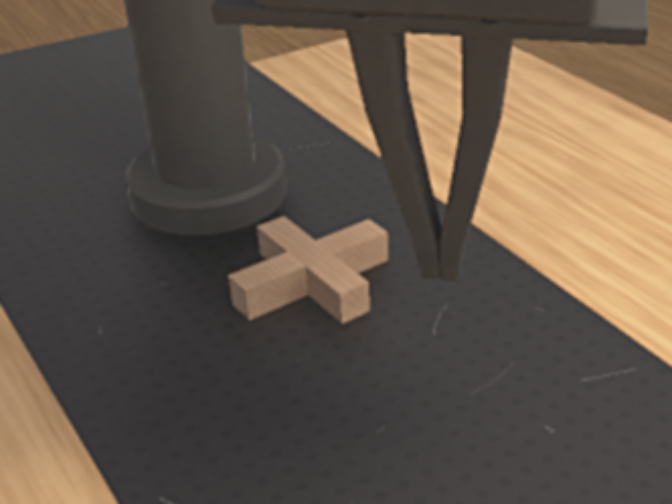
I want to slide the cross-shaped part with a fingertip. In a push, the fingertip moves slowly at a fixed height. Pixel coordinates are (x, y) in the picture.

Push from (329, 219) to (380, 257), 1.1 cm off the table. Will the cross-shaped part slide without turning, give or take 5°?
No
